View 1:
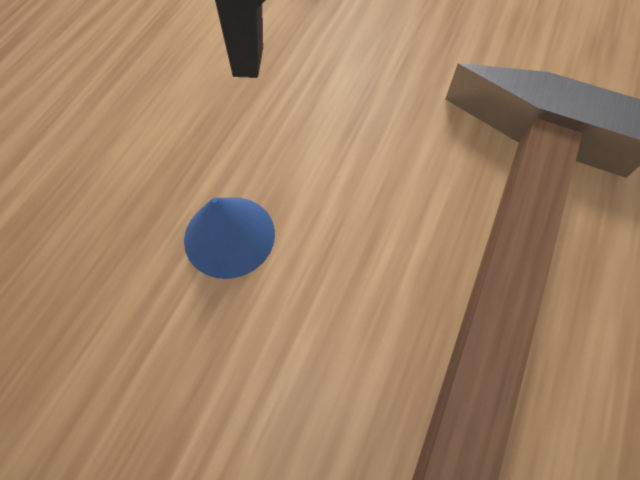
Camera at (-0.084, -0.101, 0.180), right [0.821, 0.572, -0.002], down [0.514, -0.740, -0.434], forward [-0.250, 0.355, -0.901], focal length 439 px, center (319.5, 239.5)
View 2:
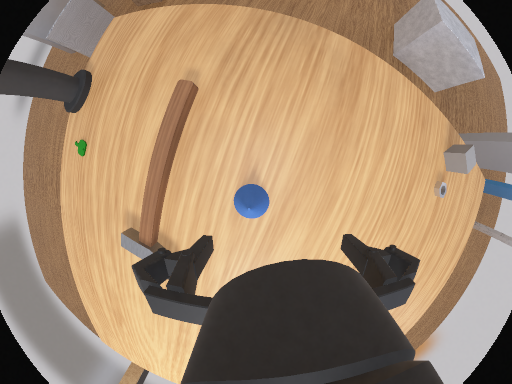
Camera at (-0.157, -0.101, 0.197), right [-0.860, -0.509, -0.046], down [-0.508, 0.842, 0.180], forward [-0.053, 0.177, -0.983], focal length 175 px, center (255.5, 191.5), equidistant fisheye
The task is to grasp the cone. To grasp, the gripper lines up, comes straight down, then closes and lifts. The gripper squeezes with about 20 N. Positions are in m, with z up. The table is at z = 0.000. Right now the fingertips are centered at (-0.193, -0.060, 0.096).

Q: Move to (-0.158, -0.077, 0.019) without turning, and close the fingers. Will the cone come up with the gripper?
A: No.
